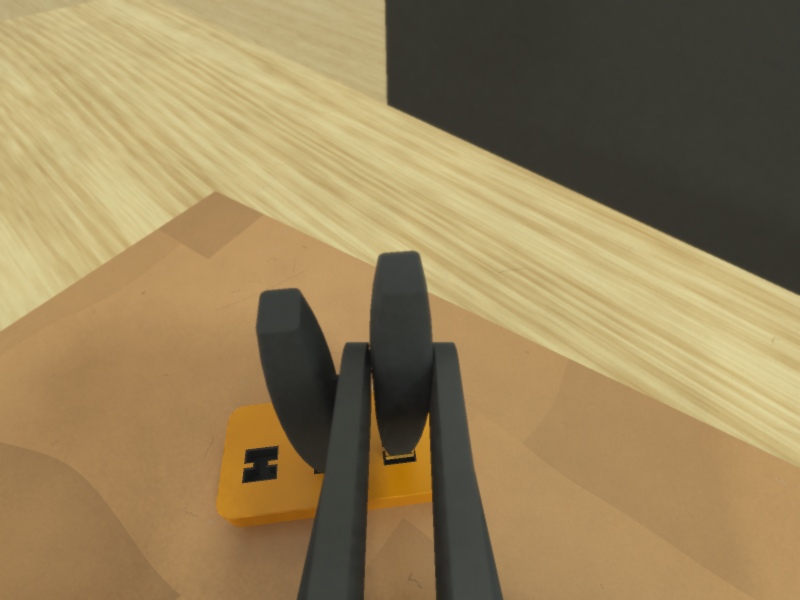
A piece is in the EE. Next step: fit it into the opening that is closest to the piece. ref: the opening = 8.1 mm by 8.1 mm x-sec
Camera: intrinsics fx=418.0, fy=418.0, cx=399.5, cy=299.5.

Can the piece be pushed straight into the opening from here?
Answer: Yes. It's lined up and straight, so guide it straight in.
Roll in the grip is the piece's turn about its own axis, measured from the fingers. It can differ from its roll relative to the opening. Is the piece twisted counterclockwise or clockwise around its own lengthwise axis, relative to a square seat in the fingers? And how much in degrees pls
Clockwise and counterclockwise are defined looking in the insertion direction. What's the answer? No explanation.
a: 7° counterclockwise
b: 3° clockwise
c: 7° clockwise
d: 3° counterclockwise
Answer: a
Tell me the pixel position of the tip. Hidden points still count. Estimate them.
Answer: (398, 446)
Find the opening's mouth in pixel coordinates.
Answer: (398, 447)
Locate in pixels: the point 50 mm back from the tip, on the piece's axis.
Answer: (400, 346)
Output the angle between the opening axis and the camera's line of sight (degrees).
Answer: 20°
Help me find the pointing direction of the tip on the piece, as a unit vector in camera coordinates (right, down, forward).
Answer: [-0.01, 0.64, 0.77]
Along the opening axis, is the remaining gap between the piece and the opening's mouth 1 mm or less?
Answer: Yes
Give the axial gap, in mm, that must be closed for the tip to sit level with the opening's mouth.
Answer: 0.3 mm
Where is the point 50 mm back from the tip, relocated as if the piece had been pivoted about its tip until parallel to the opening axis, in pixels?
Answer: (398, 346)
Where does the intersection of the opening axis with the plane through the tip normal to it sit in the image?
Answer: (398, 446)
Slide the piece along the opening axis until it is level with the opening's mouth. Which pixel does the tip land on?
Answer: (398, 446)
